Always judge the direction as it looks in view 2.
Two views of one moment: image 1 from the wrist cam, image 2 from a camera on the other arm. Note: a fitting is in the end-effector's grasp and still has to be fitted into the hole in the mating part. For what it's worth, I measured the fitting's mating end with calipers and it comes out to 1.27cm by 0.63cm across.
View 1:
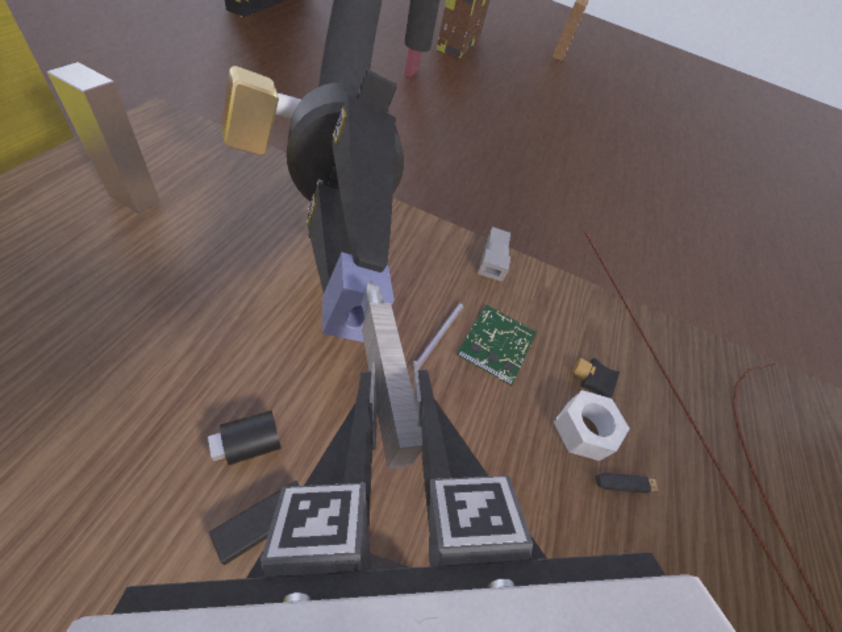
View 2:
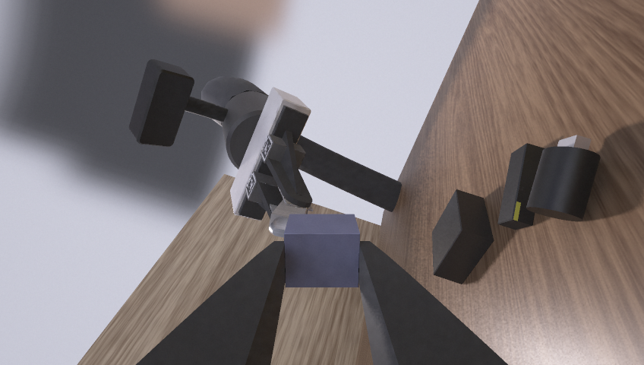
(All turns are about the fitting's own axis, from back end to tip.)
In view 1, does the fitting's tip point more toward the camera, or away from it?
Away
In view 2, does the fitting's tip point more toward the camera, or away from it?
Toward
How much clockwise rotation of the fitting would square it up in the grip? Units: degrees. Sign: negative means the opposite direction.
15
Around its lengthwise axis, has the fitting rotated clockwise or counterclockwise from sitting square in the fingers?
Counterclockwise
